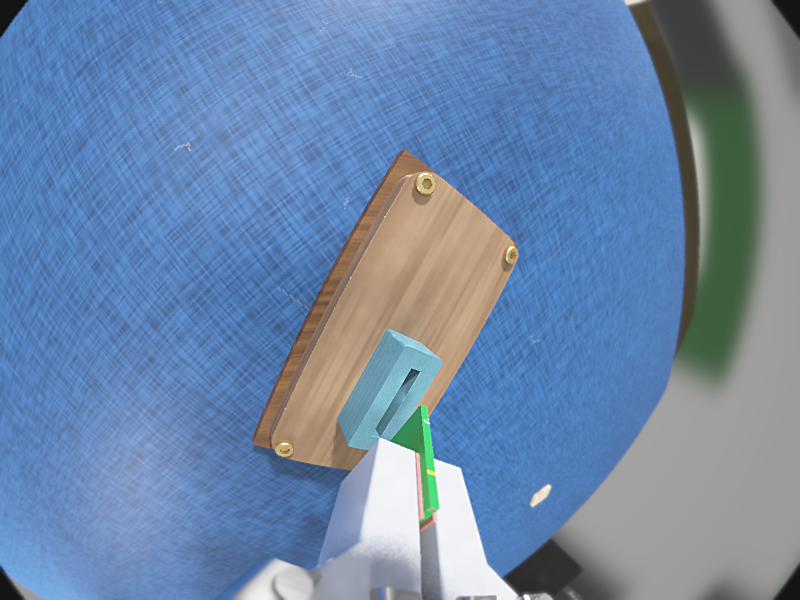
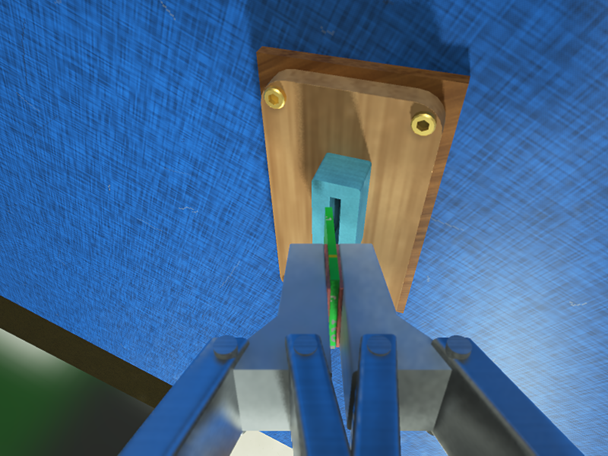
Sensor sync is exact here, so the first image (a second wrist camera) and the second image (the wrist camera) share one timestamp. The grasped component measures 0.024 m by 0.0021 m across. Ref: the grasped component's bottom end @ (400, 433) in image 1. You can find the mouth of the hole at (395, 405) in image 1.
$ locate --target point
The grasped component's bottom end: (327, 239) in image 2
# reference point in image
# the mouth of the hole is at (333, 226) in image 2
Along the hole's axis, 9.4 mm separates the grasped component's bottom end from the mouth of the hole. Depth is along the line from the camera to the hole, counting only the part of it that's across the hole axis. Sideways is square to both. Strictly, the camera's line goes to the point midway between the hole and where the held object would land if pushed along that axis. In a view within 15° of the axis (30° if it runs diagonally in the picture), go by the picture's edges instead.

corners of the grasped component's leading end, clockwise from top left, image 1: (420, 403), (427, 406), (382, 458), (376, 456)
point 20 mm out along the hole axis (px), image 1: (426, 447)
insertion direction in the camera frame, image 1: [-0.41, -0.27, 0.87]
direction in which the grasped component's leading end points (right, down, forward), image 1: [0.00, -0.31, 0.95]
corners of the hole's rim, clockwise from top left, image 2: (329, 197), (340, 199), (337, 252), (328, 249)
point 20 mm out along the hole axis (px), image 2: (313, 273)
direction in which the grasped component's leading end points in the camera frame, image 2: [0.00, -0.57, 0.82]
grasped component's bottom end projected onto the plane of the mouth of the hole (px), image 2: (336, 219)
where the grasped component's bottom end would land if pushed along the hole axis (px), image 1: (387, 414)

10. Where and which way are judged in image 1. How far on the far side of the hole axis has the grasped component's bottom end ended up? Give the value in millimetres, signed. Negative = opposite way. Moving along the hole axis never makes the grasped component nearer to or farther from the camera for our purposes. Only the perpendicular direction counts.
1.5

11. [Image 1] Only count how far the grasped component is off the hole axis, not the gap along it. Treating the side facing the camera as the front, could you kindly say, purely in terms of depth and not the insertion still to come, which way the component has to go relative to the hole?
Toward the front

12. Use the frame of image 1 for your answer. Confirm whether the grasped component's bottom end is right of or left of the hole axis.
left

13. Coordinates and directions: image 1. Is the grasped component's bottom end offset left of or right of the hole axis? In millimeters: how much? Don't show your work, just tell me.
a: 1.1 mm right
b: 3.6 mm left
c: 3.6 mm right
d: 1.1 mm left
b

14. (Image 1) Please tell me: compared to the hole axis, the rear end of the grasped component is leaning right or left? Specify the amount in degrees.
left, 22°

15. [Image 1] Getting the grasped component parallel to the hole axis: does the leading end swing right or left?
left
